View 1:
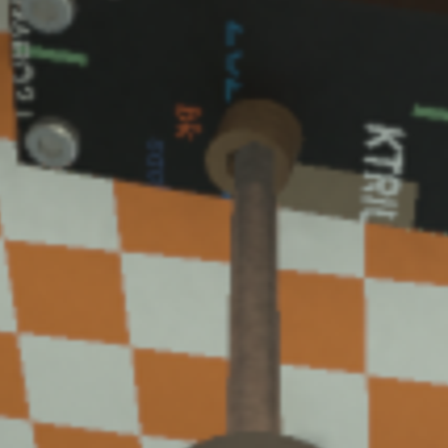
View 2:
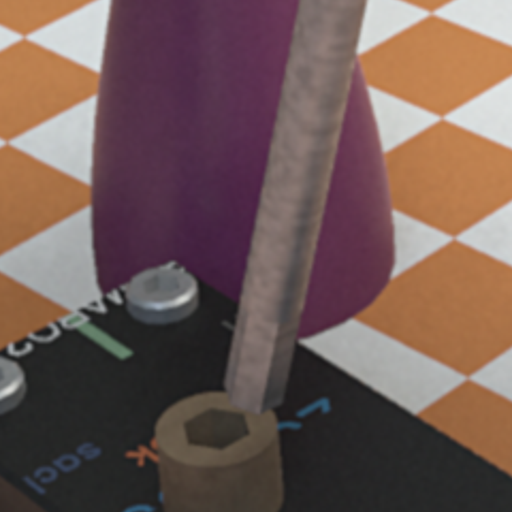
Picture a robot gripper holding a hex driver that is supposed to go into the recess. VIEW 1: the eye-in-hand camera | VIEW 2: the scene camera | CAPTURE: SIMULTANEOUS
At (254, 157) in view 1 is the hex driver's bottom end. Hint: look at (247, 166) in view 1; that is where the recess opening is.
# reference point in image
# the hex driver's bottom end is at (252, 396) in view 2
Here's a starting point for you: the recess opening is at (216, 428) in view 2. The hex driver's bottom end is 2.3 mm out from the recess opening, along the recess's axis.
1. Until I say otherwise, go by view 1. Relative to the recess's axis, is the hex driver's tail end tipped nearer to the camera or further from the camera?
Nearer
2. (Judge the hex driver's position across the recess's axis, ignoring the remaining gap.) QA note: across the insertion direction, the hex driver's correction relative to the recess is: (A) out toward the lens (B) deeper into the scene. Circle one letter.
B
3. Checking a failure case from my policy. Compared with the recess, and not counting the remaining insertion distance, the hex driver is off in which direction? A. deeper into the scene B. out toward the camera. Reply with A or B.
B
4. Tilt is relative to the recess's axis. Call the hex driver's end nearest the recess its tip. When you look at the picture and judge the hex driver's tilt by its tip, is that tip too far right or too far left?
The tip is too far left.
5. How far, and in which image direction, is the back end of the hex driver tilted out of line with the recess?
11° to the right
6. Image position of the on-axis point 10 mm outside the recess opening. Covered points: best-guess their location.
(226, 216)
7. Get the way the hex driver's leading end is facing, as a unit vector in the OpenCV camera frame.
[0.00, -0.45, 0.89]
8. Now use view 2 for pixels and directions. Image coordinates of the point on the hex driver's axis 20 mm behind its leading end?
(292, 204)
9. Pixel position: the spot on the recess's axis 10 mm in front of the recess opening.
(206, 325)
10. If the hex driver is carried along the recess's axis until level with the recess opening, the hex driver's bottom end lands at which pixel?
(254, 419)
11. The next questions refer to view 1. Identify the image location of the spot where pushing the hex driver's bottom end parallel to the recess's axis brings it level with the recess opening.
(259, 146)
